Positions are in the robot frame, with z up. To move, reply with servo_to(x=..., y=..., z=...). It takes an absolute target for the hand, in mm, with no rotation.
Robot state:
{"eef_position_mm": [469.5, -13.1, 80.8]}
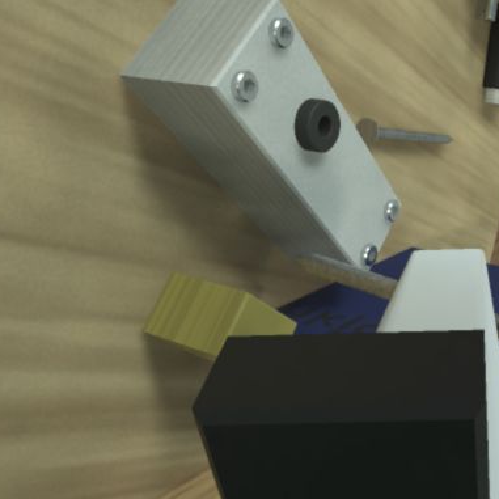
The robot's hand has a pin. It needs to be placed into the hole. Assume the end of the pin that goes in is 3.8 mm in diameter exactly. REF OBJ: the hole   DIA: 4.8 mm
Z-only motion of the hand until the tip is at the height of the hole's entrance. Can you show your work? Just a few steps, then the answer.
Now at [469.5, -13.1, 80.8]
Move by [0.0, 0.0, -12.6]
x: 469.5 + 0.0 = 469.5
y: -13.1 + 0.0 = -13.1
z: 80.8 - 12.6 = 68.2
Answer: servo_to(x=469.5, y=-13.1, z=68.2)
